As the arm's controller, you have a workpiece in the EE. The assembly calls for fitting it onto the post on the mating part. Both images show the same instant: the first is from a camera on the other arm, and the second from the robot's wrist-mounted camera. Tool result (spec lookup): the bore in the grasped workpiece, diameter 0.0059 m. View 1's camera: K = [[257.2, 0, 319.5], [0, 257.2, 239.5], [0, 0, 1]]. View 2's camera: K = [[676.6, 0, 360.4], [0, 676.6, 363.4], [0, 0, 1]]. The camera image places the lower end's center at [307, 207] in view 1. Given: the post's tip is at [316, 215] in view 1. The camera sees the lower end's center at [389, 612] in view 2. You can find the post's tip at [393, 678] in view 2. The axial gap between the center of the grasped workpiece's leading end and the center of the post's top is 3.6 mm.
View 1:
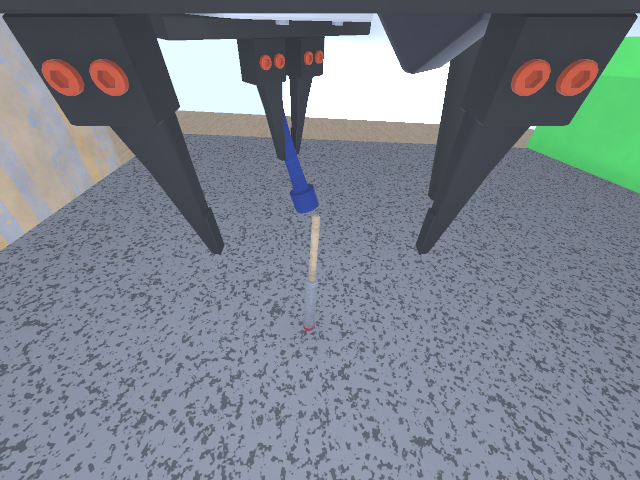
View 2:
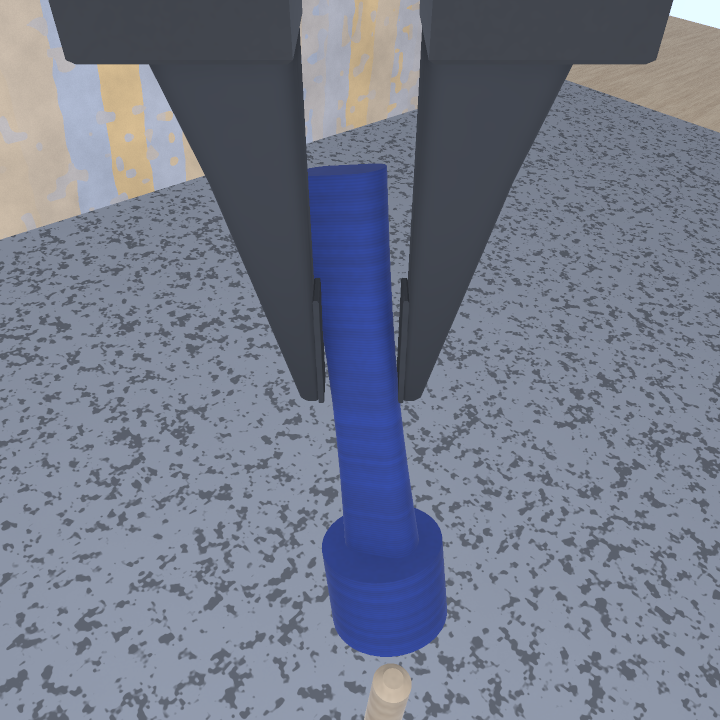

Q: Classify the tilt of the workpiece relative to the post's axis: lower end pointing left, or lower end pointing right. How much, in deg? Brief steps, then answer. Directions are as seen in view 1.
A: Lower end at [307, 207]
30 mm back along its center line: [293, 164]
If it were straight, that would be at [309, 163]
The difference has a component of 16.3 px left
At about 1.64 px/mm, that's 16.3 / 1.64 = 9.9 mm
Its back end leans asin(9.9 / 30) = 19° that way, so its lower end points right
So: right, 19°

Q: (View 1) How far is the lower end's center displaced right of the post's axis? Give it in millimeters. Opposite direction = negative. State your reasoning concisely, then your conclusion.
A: Lower end at [307, 207], post at [316, 215]
Gap along the axis ≈ 3.6 mm
Pushed straight on, it lands at [307, 211]
Its miss has a component of 9.5 px left
Scale that way ≈ 1.47 px/mm
Offset = 9.5 / 1.47 = 6.5 mm
So: -6.5

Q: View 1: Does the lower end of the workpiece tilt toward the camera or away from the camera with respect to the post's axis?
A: toward

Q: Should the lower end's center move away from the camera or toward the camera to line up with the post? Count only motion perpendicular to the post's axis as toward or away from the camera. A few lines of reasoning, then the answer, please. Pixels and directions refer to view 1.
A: View 1: lower end at [307, 207], post at [316, 215]
View 2: lower end at [389, 612], post at [393, 678]
Let g be the gap along the axis, d the offset away from view 1's camera, and s the offset to the right in view 1
s ≈ -6.4 mm
In view 1 it looks 5.3 mm out along the axis: 0.86 g + 0.51 d + 0.01 s = 5.3
In view 2 it looks -2.9 mm across the axis (right is positive): 0.55 d + 0.84 s = -2.9
Solving: g = 3.6 mm, d = 4.5 mm
So: toward

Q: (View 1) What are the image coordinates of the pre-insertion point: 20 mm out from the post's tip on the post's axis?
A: [318, 188]

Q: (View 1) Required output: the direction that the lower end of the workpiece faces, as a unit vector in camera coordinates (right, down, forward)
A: [0.27, 0.80, 0.54]

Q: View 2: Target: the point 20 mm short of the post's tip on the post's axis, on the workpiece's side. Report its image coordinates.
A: [413, 601]

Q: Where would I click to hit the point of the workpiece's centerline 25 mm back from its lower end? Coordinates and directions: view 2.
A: [373, 465]

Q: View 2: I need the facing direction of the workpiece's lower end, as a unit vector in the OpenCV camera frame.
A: [0.10, 0.90, 0.41]

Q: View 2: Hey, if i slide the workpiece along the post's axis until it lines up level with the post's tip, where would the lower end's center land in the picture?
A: [387, 624]
